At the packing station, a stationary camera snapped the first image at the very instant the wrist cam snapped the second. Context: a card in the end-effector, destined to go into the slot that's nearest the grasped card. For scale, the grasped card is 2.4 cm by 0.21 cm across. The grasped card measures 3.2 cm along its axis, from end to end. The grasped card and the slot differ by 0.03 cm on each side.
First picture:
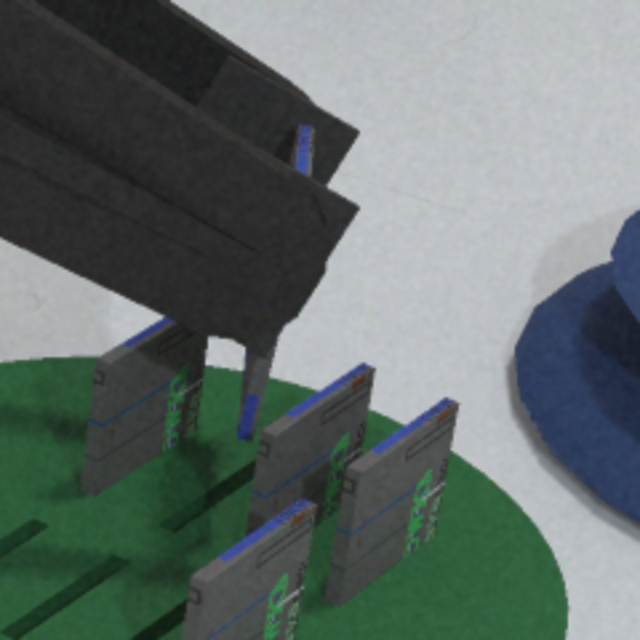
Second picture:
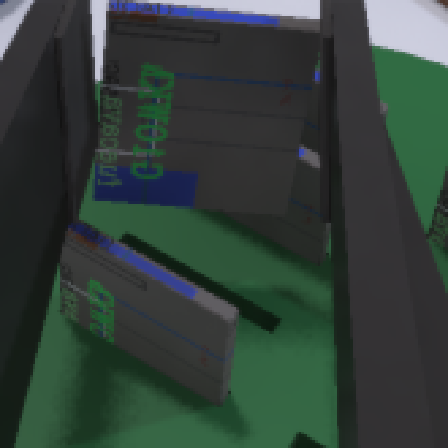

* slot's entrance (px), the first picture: (218, 493)
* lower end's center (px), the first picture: (249, 391)
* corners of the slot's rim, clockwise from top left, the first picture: (157, 525), (260, 455), (277, 462), (174, 533)
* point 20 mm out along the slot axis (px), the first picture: (237, 357)
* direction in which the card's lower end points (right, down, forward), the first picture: [-0.19, 0.77, 0.61]
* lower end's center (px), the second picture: (190, 202)
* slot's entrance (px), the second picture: (197, 281)
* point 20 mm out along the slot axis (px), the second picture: (205, 190)
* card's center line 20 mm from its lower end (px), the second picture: (205, 90)
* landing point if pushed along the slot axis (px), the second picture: (185, 267)
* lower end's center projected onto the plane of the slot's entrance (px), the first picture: (234, 488)

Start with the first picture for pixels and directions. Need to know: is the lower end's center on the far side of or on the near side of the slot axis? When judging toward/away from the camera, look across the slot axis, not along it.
far side

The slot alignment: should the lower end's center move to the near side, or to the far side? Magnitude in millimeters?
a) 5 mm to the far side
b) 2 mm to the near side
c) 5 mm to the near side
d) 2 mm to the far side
b

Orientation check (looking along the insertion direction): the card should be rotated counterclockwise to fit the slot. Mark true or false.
False

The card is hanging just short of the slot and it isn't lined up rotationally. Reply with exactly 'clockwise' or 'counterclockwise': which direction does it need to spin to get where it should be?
clockwise

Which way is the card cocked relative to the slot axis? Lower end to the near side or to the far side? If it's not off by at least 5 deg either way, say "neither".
neither

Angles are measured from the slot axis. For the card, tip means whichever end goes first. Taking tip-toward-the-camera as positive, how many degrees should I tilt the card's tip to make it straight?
2 degrees

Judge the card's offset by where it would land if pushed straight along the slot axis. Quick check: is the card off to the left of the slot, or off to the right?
It's off to the right.

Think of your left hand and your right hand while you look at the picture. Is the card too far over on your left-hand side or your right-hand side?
It's too far over on the right-hand side.

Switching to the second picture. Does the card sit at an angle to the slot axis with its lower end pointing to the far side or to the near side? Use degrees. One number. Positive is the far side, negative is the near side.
-5

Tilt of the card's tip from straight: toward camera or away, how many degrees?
Toward, 5°

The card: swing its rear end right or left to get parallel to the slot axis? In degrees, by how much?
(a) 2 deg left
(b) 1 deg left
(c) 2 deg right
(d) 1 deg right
a
